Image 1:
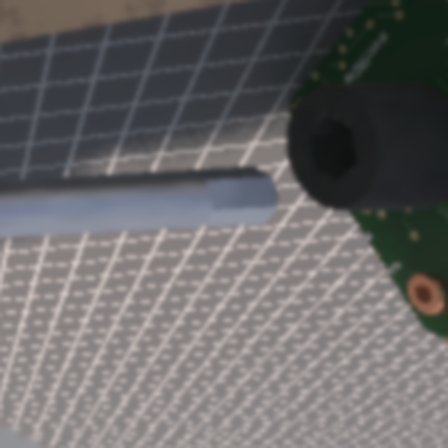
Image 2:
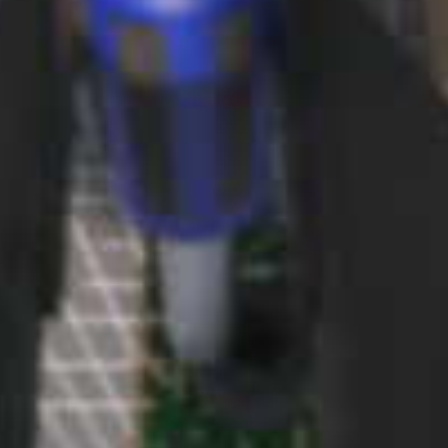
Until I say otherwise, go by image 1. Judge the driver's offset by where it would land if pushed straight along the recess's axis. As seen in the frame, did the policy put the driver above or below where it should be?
Below

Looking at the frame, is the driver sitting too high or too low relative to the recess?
Too low

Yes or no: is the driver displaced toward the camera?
No

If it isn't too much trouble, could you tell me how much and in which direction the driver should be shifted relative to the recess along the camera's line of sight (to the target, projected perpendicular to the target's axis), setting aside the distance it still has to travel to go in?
5.4 mm toward the camera

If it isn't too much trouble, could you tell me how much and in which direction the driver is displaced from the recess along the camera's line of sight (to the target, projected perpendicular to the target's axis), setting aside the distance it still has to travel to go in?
5.4 mm away from the camera

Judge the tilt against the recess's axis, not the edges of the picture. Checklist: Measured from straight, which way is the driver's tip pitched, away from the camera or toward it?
The tip is pitched 2° toward the camera.

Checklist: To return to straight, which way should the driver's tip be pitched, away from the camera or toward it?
The tip should be pitched 2° away from the camera.
